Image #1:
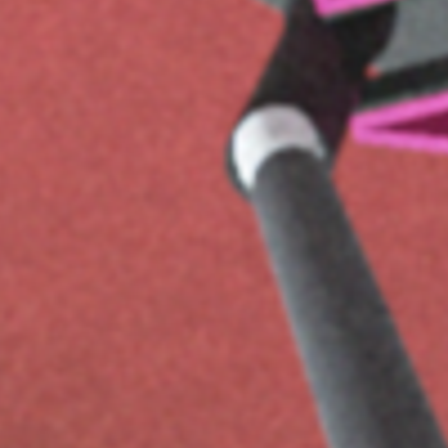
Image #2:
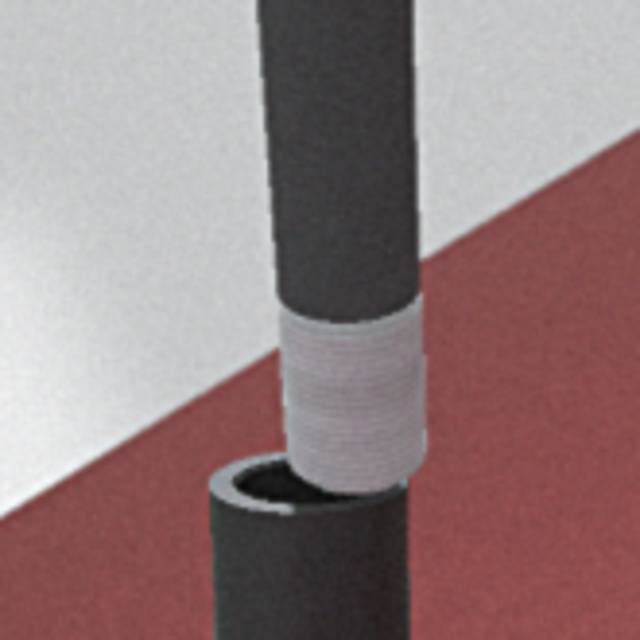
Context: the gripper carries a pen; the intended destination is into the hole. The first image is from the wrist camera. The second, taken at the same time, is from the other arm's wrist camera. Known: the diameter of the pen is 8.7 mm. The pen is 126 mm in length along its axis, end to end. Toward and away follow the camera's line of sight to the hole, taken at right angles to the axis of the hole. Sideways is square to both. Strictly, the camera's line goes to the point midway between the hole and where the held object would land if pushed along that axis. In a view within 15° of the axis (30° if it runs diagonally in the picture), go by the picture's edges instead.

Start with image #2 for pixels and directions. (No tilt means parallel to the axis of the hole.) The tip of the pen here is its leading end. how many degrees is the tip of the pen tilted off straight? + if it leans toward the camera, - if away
-18°

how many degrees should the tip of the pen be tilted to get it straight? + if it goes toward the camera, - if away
+18°

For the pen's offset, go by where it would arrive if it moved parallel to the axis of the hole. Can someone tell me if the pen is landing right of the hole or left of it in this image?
It's landing right of it.
